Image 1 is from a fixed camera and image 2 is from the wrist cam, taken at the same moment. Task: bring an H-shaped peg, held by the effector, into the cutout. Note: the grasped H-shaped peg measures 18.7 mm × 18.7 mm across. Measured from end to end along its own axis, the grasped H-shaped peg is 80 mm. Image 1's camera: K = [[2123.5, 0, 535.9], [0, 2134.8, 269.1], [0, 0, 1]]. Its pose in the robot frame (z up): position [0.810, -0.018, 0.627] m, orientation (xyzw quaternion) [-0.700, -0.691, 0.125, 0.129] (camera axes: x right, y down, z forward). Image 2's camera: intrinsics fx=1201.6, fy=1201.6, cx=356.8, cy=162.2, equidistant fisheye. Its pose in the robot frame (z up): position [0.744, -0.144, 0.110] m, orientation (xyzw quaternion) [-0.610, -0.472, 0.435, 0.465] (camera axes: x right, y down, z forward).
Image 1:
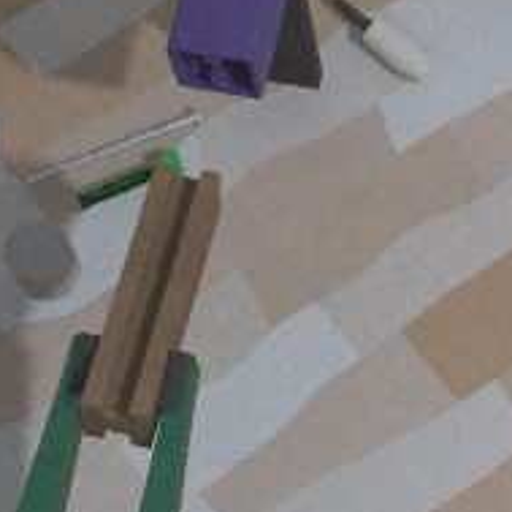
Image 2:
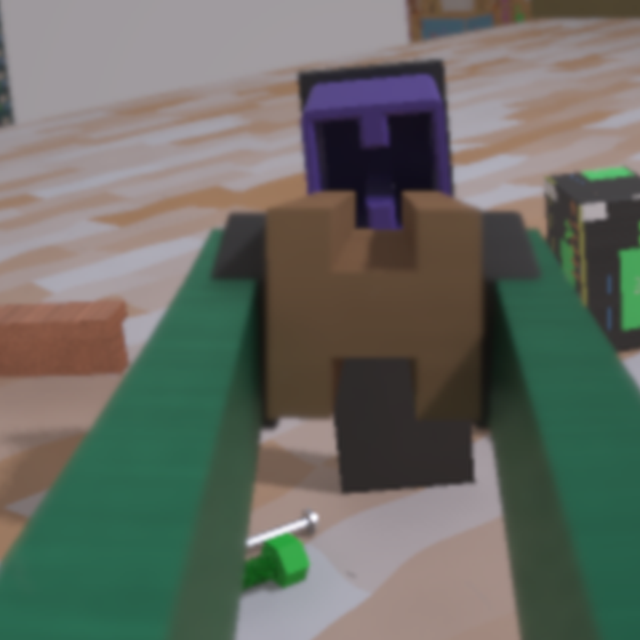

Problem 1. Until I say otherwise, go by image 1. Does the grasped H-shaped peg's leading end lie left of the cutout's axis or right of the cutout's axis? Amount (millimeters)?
Right, 0.8 mm
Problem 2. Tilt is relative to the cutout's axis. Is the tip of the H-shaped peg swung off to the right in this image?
Yes.
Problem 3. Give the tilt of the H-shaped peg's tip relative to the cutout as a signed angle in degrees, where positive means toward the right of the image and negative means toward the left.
+2°
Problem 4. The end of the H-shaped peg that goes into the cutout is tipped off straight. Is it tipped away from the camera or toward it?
away
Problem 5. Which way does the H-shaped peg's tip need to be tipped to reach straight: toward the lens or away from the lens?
Toward the lens, by 11°.
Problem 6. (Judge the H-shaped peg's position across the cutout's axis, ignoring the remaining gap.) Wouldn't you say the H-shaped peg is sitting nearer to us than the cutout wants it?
No
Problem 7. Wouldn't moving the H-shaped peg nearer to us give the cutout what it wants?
Yes
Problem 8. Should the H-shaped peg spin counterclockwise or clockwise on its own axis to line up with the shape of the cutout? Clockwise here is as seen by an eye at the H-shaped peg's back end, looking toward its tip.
Counterclockwise
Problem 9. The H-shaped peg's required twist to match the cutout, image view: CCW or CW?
CCW
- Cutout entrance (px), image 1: [214, 73]
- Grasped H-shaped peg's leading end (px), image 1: [189, 184]
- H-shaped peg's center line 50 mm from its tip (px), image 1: [144, 332]
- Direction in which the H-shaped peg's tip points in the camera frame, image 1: [0.16, -0.83, 0.53]
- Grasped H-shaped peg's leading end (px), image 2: [378, 253]
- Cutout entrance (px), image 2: [377, 175]
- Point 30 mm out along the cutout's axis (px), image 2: [378, 214]
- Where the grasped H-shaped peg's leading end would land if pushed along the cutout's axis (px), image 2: [377, 204]
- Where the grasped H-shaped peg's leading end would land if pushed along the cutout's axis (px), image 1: [216, 81]
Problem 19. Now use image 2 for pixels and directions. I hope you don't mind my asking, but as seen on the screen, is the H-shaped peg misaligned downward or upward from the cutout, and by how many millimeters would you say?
Downward, 5.2 mm
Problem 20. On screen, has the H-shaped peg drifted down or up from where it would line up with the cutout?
Down
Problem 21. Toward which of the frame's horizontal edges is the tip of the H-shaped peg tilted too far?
Toward the bottom edge
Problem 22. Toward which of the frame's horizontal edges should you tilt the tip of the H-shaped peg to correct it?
Toward the top edge
